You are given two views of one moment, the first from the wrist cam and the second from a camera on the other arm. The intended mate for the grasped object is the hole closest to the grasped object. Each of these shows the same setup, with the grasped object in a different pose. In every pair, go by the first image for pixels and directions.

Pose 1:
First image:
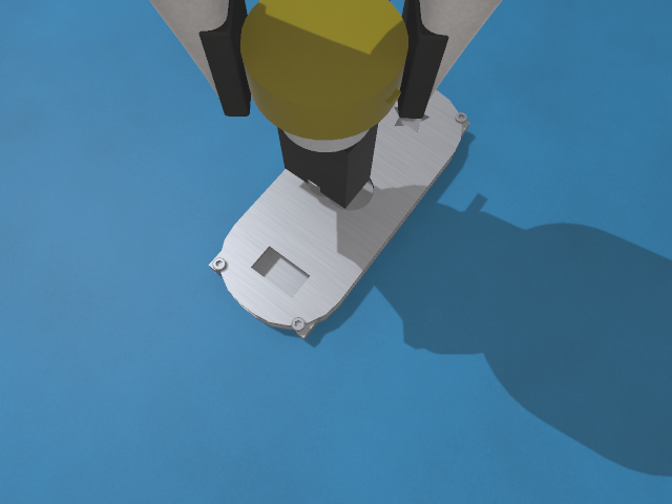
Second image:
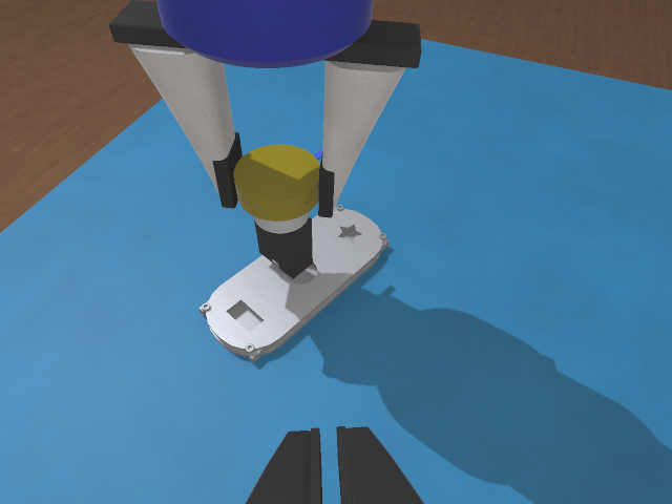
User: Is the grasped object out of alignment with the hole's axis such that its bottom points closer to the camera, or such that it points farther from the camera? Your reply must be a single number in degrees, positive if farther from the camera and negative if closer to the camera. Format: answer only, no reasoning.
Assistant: 0

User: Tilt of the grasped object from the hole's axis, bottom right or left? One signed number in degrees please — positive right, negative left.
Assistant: 1

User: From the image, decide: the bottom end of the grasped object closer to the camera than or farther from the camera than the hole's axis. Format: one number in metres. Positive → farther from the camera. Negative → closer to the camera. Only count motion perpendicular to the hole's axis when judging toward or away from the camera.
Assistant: 0.0009

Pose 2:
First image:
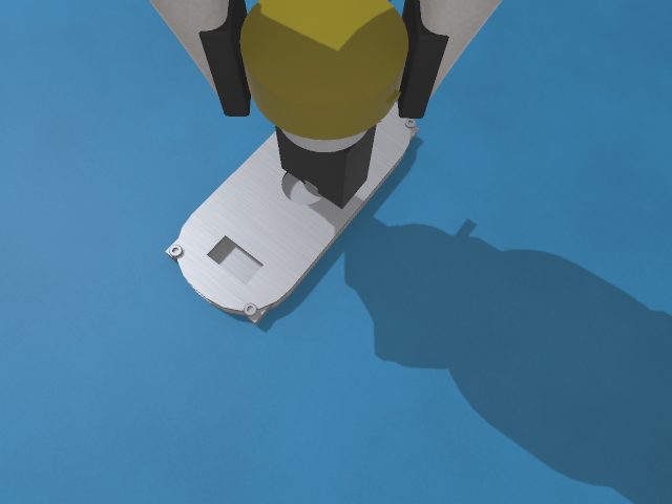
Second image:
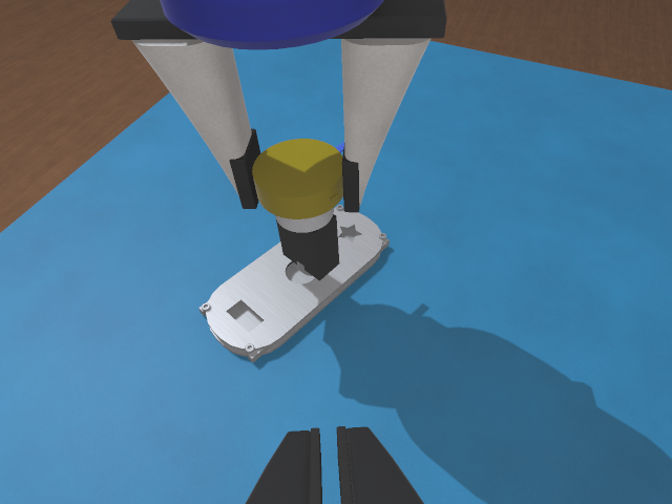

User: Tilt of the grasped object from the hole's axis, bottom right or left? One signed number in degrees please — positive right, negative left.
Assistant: 5

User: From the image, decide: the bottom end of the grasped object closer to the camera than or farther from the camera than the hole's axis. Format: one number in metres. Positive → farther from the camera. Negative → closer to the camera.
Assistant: -0.0044

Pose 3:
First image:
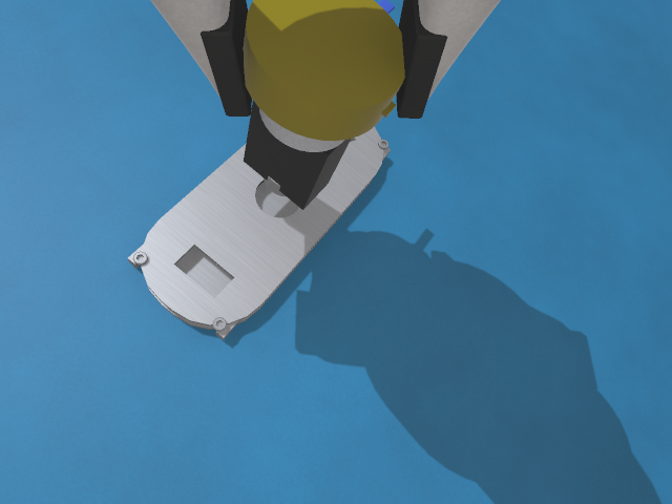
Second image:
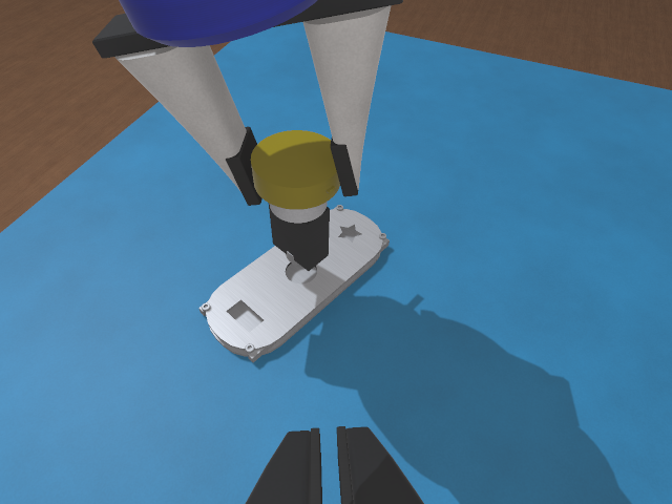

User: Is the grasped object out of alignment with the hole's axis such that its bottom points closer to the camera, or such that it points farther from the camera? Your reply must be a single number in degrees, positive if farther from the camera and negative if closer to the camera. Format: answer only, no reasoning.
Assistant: 0

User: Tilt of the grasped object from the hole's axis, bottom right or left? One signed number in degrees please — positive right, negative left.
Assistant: 0

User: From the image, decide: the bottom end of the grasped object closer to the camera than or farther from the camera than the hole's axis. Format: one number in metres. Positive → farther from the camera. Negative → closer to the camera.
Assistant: 0.0000

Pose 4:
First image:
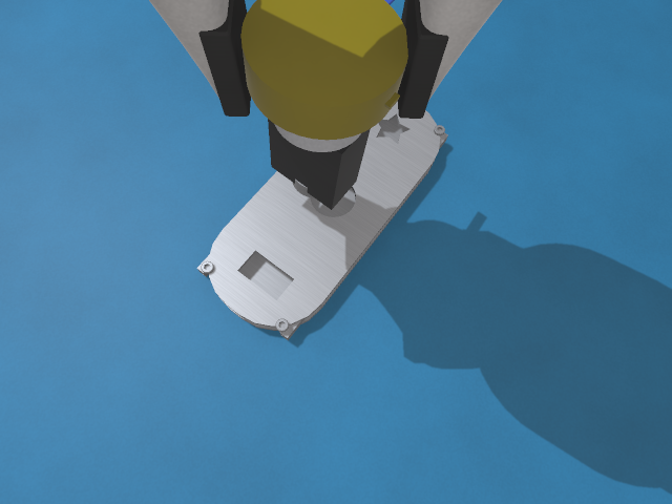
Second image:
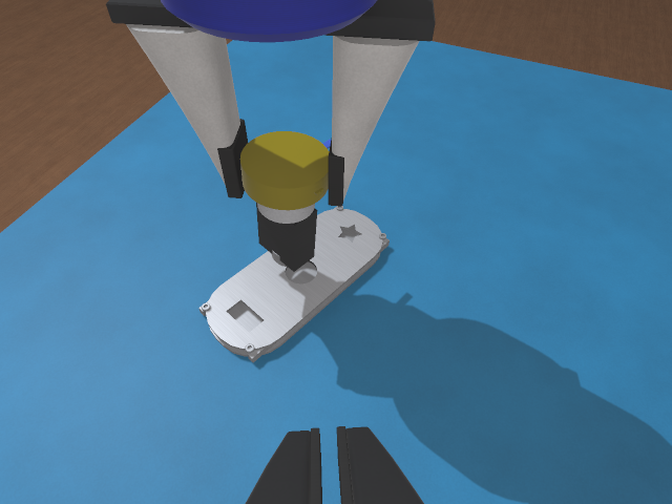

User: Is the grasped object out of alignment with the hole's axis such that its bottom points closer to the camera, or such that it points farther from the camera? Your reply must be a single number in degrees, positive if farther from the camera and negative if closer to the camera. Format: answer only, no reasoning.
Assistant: 0

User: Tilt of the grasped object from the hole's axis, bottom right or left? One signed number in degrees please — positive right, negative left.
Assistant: -3

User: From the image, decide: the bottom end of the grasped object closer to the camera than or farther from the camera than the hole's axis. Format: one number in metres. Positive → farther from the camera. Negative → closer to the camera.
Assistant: -0.0006

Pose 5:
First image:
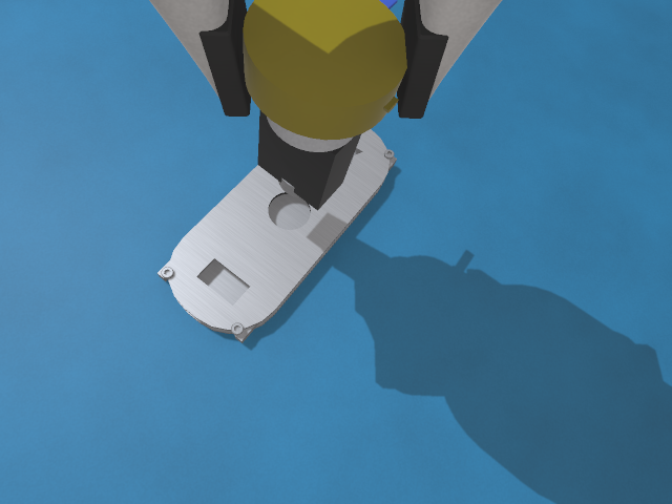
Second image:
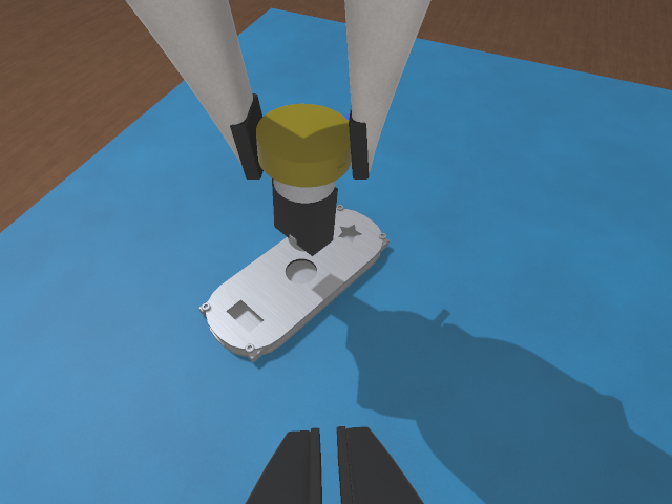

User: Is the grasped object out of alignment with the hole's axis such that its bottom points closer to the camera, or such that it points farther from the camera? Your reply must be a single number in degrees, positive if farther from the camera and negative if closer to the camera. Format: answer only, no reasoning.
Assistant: 0

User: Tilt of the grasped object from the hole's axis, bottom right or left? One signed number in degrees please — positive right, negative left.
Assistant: -2

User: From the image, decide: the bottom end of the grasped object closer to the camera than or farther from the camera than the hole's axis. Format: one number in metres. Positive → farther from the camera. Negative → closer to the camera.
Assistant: -0.0020

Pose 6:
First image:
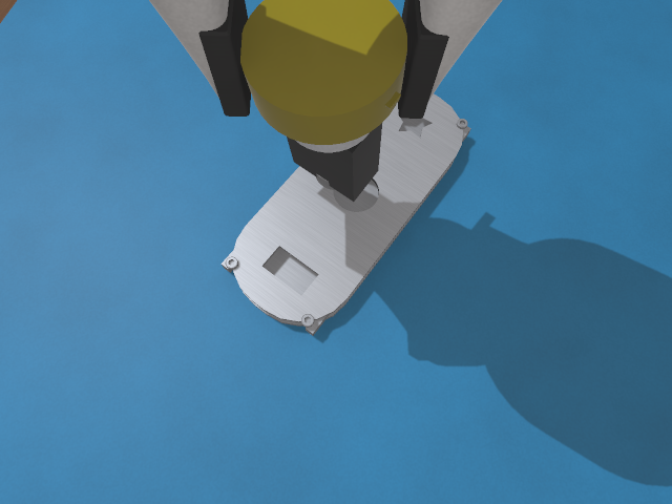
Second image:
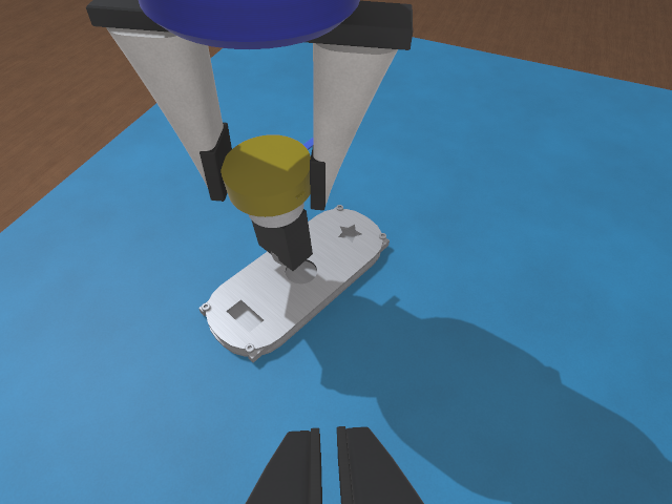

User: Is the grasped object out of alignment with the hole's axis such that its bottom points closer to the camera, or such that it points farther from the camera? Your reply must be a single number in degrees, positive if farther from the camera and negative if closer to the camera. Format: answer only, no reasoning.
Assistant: 4

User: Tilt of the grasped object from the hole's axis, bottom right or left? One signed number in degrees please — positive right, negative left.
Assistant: 4

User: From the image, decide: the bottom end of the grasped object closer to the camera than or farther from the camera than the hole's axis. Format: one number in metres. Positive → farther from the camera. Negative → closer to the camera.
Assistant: 0.0010
